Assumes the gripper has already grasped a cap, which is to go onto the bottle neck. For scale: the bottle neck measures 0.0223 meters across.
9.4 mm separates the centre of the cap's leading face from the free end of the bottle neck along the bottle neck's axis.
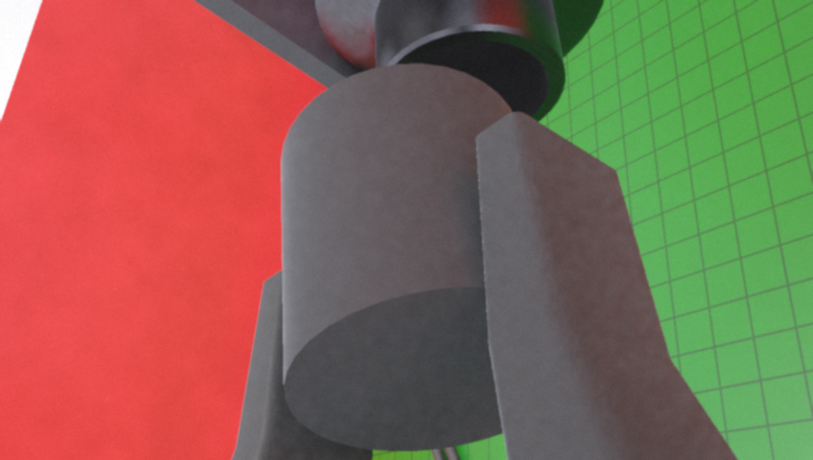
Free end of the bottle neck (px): (471, 94)
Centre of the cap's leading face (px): (402, 162)
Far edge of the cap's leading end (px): (415, 238)
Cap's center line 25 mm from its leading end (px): (434, 352)
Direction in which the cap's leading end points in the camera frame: [-0.13, -0.75, 0.65]
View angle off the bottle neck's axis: 52°
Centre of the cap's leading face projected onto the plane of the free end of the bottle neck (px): (398, 95)
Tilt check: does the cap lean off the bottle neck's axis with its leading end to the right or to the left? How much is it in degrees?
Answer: Left, 5°
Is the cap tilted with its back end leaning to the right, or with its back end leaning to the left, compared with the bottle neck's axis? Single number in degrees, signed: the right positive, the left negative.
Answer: 5
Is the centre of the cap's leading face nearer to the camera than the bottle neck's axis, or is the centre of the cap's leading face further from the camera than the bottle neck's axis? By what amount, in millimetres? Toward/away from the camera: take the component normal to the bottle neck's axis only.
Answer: Nearer, 1 mm
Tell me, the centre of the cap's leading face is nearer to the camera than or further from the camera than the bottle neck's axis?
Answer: Nearer
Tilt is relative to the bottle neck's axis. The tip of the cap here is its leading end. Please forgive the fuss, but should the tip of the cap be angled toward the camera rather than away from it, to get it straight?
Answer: Yes
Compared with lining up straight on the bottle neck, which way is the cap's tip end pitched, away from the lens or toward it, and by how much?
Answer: Away from the lens, 13°
